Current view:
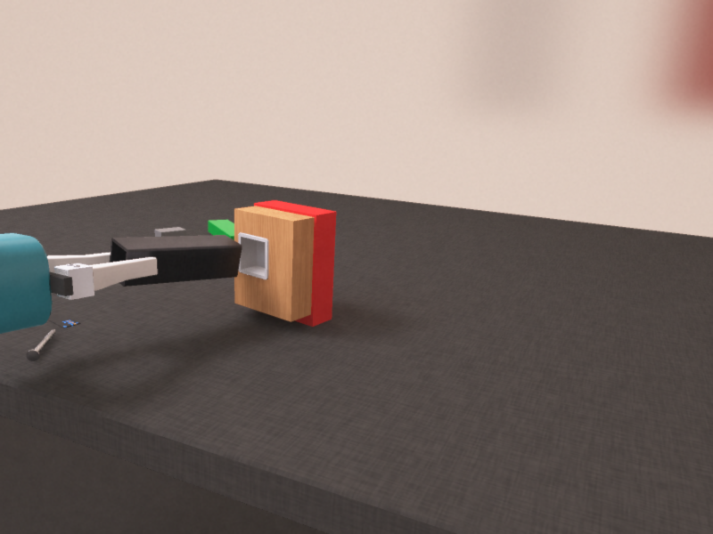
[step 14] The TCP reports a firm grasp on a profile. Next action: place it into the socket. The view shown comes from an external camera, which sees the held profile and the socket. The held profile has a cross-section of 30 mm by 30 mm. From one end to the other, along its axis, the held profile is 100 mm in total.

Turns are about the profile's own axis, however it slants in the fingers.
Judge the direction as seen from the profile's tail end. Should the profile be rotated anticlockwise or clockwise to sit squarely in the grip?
anticlockwise
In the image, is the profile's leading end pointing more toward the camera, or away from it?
away
